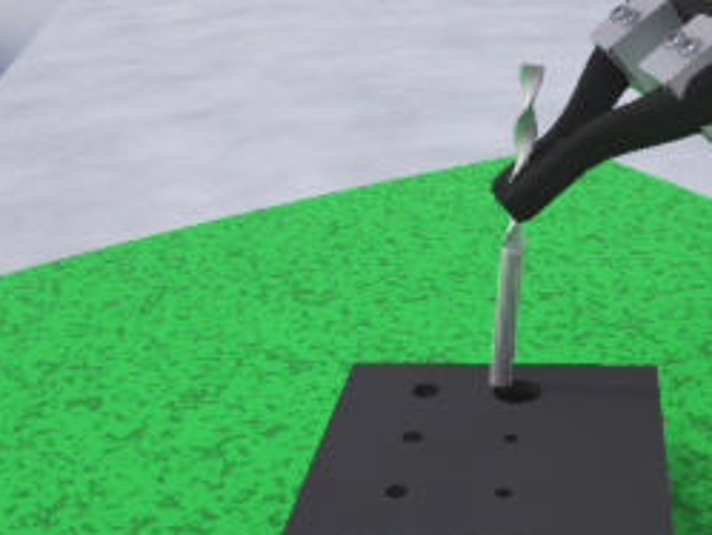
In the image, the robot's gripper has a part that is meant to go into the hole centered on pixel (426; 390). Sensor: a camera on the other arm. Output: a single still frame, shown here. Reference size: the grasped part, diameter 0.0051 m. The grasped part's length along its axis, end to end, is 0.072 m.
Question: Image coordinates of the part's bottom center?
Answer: x=500, y=384
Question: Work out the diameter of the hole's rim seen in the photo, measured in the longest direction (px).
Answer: 29 px
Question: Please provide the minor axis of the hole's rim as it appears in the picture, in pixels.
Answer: 13 px
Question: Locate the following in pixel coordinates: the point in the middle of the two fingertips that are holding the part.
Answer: x=503, y=206
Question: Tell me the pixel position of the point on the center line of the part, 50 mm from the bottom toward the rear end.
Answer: x=521, y=167
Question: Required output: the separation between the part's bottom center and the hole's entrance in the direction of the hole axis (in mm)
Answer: 0.4 mm
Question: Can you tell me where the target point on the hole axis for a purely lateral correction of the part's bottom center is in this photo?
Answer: x=425, y=388
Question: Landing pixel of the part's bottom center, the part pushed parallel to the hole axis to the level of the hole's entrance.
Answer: x=500, y=385
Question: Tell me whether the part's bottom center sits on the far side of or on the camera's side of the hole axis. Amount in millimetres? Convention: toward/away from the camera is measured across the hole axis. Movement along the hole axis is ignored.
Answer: Far side, 0.5 mm
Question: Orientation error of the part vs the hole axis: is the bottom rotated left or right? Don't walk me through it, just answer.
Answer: Left
